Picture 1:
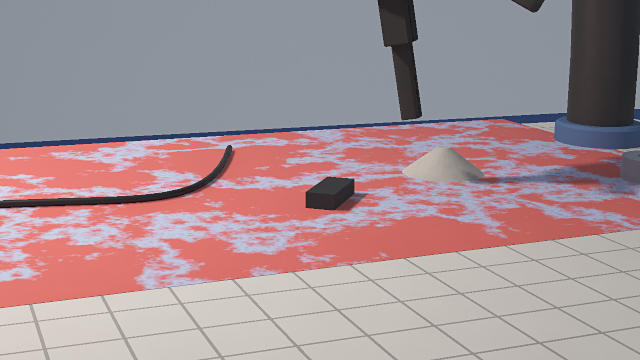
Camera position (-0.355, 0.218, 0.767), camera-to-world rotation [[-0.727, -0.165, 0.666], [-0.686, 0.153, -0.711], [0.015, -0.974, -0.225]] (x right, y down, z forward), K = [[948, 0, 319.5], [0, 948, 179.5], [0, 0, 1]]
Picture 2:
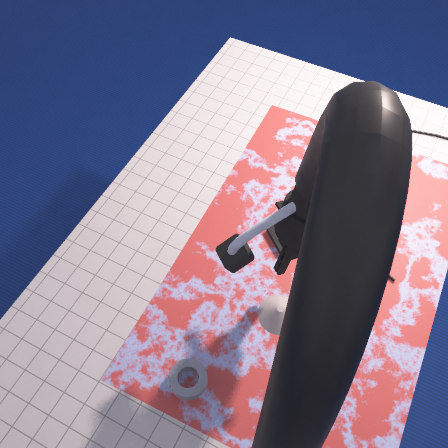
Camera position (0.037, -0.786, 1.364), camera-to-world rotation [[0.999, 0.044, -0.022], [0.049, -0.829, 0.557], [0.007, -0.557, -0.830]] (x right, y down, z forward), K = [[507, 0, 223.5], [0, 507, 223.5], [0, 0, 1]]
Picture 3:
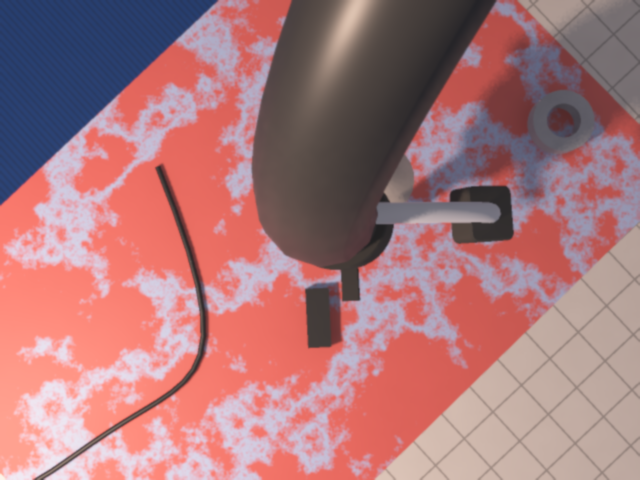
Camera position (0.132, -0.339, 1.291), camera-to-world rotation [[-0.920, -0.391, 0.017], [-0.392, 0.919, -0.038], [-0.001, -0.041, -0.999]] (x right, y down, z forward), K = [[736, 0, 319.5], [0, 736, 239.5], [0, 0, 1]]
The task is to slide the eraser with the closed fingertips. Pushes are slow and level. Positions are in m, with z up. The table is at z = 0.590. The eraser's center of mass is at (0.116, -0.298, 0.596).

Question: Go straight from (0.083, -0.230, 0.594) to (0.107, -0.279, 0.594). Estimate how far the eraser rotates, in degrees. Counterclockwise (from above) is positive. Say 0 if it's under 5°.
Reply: 0
